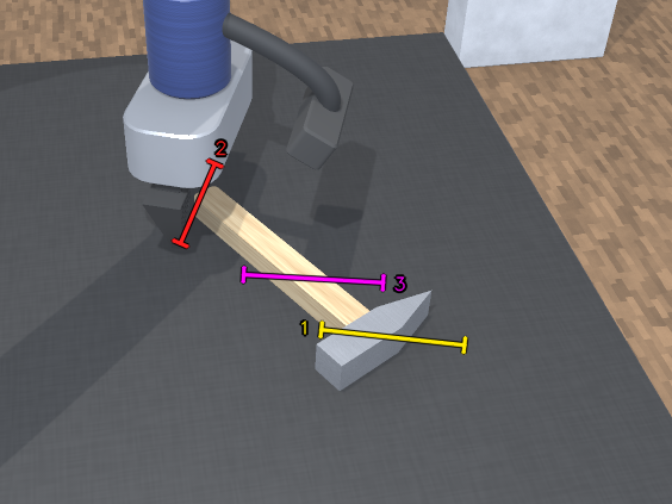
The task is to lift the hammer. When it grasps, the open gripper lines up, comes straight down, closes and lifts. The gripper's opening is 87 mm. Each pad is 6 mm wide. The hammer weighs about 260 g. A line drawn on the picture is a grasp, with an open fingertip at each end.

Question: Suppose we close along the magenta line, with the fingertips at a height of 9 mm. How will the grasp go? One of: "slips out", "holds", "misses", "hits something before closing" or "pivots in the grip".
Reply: pivots in the grip
